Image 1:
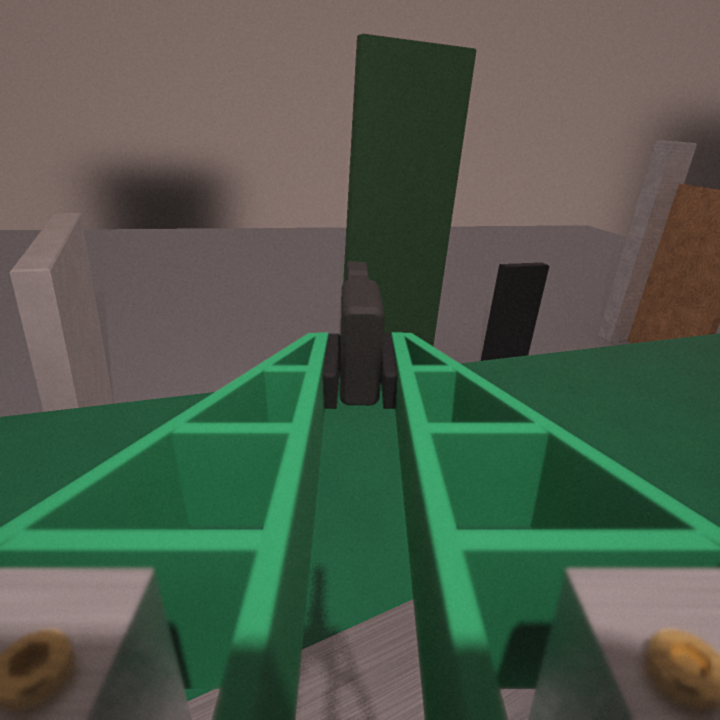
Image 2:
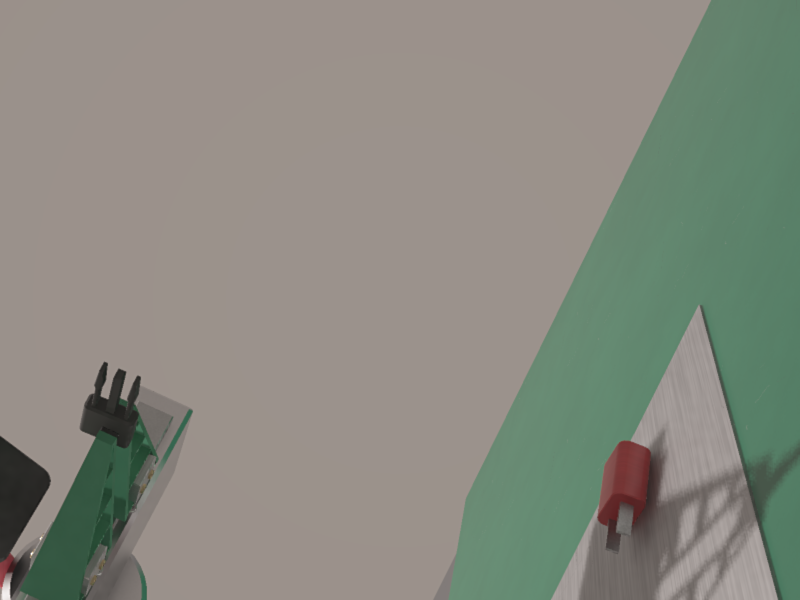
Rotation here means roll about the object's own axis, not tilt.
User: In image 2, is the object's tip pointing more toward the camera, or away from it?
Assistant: toward
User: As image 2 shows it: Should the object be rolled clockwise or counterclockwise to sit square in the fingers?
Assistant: clockwise
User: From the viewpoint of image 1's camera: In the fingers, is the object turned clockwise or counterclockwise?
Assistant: clockwise
